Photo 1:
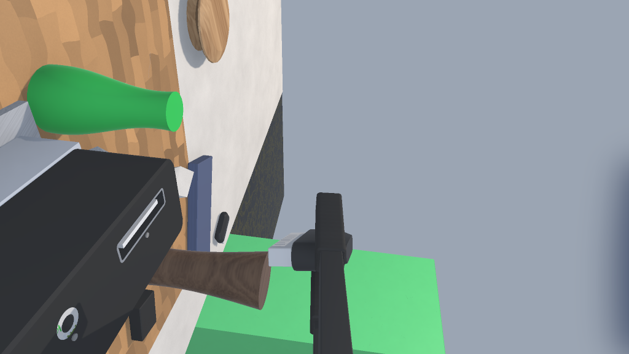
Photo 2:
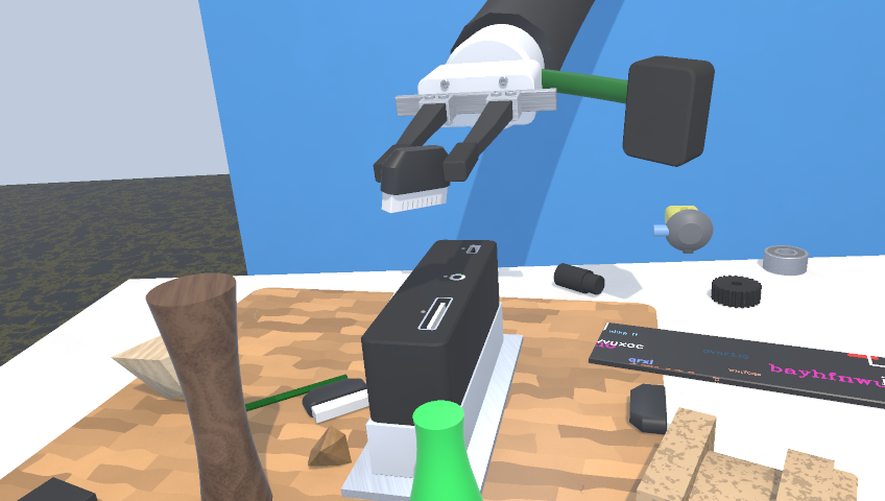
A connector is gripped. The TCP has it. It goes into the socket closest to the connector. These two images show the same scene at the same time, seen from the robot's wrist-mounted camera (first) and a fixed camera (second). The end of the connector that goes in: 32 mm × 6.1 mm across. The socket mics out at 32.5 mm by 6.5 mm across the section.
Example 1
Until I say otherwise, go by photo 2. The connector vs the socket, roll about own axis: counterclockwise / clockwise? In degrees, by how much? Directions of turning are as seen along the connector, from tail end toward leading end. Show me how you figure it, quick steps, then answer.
Across its leading end, its midline runs from (385, 211) to (441, 201)
Matched to the socket, that would run from (403, 216) to (424, 197)
So it's rolled about 32° clockwise
Final answer: clockwise, 32 degrees

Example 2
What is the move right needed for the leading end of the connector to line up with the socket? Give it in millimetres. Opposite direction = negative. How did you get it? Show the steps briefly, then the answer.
Leading end at (414, 206), socket at (436, 312)
Gap along the axis ≈ 50.1 mm
Pushed straight in, it lands at (424, 313)
Its miss has a component of 12.2 px left
Scale that way ≈ 2.22 px/mm
Offset = 12.2 / 2.22 = 5.5 mm
Final answer: 5.5

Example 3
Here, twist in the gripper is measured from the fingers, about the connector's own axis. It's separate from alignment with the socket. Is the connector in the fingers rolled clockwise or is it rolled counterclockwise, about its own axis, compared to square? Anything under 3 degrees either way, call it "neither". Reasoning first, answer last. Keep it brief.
Across its leading end, its midline runs from (385, 211) to (441, 201)
Square in the fingers, that would run from (403, 216) to (424, 197)
So it's rolled about 31° clockwise
Final answer: clockwise

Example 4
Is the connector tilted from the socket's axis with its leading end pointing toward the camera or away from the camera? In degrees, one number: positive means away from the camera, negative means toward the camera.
2

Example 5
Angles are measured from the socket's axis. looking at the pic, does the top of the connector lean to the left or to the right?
right
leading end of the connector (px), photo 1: (280, 247)
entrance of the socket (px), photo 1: (143, 222)
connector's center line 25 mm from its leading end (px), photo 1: (349, 248)
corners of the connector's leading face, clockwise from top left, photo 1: (267, 248), (290, 232), (291, 247), (268, 266)
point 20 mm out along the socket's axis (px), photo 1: (197, 229)
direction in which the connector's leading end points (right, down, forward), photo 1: [-0.98, 0.02, 0.18]
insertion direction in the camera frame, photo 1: [-0.99, -0.11, 0.07]
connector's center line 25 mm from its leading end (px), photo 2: (420, 148)
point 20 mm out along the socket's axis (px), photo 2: (432, 271)
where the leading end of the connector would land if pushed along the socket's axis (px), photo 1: (148, 231)

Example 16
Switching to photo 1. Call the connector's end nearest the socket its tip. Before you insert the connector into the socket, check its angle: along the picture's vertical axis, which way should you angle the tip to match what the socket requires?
Up

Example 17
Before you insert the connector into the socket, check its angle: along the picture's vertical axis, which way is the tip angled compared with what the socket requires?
Down
